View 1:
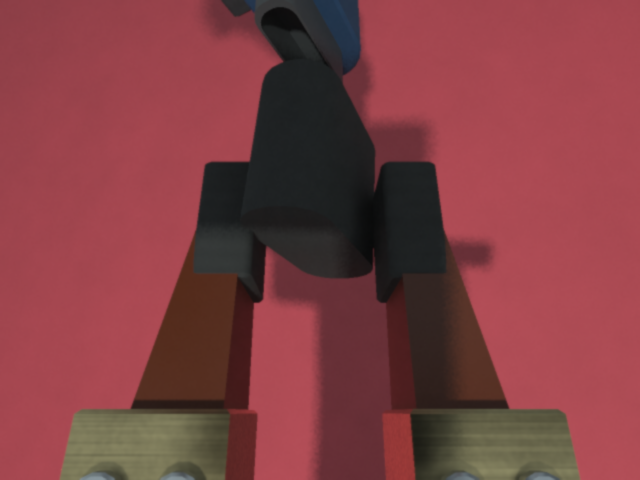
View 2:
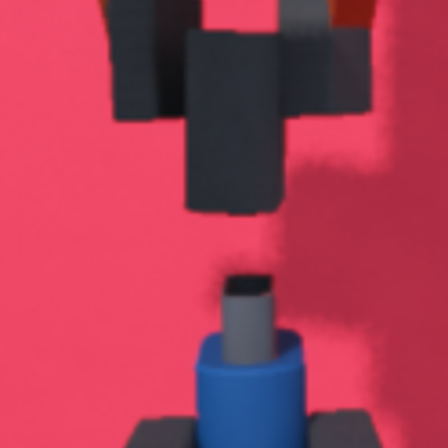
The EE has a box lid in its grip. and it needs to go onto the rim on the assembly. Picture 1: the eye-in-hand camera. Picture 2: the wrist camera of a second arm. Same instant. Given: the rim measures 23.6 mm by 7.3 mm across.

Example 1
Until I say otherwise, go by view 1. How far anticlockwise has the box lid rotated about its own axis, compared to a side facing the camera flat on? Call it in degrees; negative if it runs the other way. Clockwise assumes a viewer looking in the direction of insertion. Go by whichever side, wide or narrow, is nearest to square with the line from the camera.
+26

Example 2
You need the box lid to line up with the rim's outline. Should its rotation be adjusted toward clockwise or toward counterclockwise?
It should be adjusted toward counterclockwise.

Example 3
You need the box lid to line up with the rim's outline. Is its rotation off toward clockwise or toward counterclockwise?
It's off toward clockwise.

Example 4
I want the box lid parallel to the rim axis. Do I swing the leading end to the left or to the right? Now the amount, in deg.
4 deg left

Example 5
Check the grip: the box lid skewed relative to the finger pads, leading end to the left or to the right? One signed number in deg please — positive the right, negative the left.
+4

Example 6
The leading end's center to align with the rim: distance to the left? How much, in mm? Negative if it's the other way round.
+3.9

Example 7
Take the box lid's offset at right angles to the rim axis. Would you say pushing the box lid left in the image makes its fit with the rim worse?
No

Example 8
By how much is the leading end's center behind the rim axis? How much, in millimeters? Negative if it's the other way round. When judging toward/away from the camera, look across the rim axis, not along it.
+4.2

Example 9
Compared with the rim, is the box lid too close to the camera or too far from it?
Too far

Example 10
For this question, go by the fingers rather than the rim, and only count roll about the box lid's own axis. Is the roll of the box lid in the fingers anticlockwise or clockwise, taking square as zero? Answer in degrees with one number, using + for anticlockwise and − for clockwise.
+24

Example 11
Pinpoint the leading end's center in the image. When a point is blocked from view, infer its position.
[324, 122]

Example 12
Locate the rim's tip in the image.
[303, 57]

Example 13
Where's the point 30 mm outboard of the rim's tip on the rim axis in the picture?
[299, 207]

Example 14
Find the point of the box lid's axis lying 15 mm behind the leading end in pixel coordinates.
[318, 197]

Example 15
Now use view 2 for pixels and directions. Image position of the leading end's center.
[236, 203]

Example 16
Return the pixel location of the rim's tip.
[248, 284]

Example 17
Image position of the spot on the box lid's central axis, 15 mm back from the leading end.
[239, 97]

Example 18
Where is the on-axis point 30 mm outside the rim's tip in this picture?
[239, 66]

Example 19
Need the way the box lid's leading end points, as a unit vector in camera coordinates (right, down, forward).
[-0.03, 0.99, 0.10]

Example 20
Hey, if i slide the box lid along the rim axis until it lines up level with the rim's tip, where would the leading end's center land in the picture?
[239, 279]

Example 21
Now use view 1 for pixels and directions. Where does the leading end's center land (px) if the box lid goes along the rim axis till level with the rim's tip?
[324, 76]

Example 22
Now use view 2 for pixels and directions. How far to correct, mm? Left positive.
-1.2 mm
